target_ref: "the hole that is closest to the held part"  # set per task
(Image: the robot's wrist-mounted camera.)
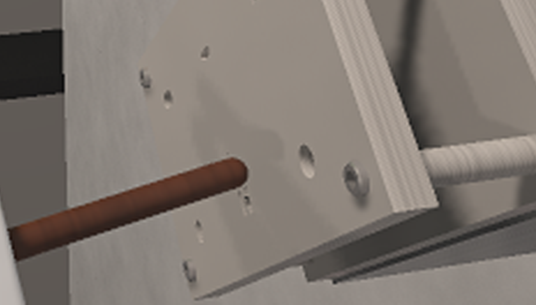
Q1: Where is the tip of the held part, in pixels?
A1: (245, 168)

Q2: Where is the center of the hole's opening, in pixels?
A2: (306, 161)

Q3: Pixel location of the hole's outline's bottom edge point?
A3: (310, 178)

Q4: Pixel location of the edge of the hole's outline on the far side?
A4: (299, 162)

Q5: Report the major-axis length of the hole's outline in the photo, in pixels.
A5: 35 px

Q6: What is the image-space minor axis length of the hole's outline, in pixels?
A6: 14 px

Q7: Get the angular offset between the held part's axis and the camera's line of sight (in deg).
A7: 62 degrees

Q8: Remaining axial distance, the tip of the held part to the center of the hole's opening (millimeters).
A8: 9.3 mm

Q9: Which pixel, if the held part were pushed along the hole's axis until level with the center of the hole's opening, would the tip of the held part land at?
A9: (304, 160)

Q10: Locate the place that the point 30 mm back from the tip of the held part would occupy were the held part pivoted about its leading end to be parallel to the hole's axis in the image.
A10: (46, 195)

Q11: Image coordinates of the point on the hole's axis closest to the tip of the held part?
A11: (247, 169)

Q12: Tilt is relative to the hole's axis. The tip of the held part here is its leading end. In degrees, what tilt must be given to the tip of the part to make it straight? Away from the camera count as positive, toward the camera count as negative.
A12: -8°

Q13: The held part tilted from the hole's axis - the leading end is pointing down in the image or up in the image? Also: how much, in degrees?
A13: up, 9 degrees

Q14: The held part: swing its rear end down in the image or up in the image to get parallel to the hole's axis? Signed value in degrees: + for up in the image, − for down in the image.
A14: 9

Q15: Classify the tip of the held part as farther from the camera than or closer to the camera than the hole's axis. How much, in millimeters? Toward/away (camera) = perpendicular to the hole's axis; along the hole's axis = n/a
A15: farther, 0.7 mm

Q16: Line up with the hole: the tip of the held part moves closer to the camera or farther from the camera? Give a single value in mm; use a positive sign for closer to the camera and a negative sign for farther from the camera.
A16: 0.7
